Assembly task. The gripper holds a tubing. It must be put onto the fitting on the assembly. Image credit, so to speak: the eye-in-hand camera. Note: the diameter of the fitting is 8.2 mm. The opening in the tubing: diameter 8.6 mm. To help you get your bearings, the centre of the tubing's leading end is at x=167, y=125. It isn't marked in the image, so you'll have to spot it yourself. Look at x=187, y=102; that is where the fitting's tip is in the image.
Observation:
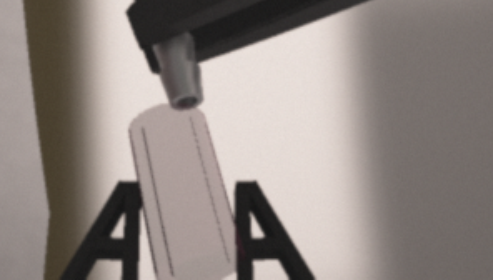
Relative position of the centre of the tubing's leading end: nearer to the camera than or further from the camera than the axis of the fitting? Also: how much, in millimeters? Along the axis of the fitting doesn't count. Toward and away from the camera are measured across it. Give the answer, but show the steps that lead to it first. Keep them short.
Leading end at x=167, y=125, fitting at x=187, y=102
Gap along the axis ≈ 7.5 mm
Pushed straight on, it lands at x=159, y=89
Its miss has a component of 18.5 px nearer to the camera
Scale that way ≈ 2.63 px/mm
Offset = 18.5 / 2.63 = 7.0 mm
=> nearer, 7.0 mm

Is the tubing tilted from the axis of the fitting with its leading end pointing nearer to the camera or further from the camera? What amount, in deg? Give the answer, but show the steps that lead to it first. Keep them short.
If it were straight, the tubing would be seen about 63° from end-on
It's seen about 54° from end-on
Its rear end leans 63 - 54 = 9° nearer to the camera, so its leading end points further from the camera
=> further, 9 degrees

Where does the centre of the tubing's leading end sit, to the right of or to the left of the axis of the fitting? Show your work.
Leading end at x=167, y=125, fitting at x=187, y=102
Gap along the axis ≈ 7.5 mm
Pushed straight on, it lands at x=159, y=89
Its miss has a component of 24.4 px to the left
Scale that way ≈ 5.52 px/mm
Offset = 24.4 / 5.52 = 4.4 mm
=> left

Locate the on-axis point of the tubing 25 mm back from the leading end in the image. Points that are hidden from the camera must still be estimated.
x=196, y=253
